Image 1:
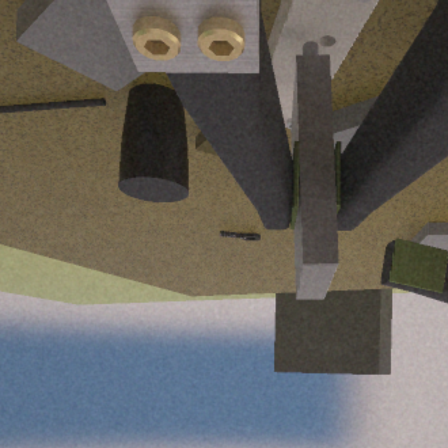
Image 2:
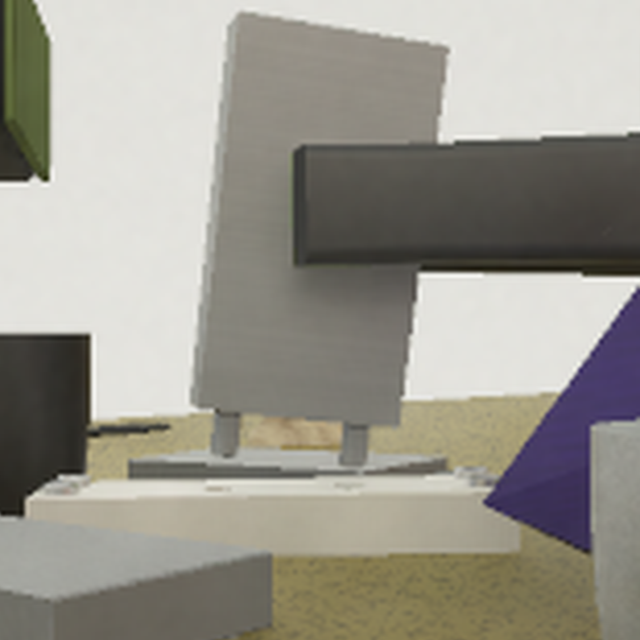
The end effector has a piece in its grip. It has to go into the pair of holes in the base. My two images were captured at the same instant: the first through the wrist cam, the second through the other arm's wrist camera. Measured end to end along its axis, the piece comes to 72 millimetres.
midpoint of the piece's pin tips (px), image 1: (307, 73)
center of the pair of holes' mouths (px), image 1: (315, 64)
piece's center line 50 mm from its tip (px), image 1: (312, 218)
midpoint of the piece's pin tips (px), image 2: (288, 461)
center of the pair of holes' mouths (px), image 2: (283, 487)
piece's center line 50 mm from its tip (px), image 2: (322, 168)
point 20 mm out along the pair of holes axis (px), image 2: (280, 371)
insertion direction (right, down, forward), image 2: [0.02, 0.99, 0.15]
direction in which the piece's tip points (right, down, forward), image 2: [-0.11, 0.98, 0.17]
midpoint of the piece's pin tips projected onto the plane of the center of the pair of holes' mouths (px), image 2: (288, 485)
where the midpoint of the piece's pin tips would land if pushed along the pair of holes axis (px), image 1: (307, 60)

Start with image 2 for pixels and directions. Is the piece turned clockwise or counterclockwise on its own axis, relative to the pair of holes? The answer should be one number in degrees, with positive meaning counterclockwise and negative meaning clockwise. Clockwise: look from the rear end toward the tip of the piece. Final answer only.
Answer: 13

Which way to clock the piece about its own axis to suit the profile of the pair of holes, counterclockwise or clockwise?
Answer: clockwise

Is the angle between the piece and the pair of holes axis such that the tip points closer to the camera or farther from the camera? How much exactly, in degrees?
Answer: farther, 1°

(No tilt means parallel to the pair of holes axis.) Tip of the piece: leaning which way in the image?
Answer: Left

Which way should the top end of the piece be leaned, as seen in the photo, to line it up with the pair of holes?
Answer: Left

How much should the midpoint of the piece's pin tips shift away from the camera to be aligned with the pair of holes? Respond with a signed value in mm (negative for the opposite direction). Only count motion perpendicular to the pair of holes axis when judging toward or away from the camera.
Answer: -3.0

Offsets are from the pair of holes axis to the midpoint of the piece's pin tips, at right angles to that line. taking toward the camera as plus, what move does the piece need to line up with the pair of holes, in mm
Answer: +3.0 mm
